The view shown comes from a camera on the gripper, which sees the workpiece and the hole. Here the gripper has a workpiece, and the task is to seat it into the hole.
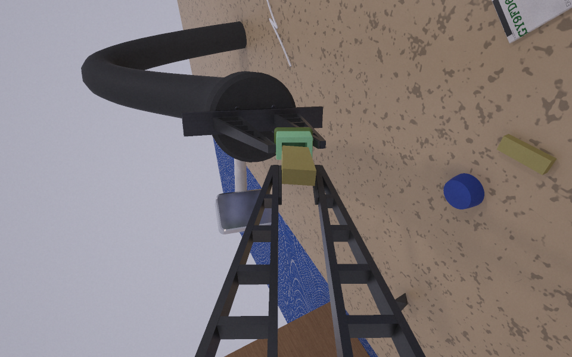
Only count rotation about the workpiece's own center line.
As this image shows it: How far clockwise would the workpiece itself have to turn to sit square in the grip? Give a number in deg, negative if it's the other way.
-4.0
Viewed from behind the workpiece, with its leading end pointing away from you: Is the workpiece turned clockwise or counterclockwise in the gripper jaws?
clockwise
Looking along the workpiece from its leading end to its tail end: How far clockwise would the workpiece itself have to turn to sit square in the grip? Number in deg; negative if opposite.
4.0
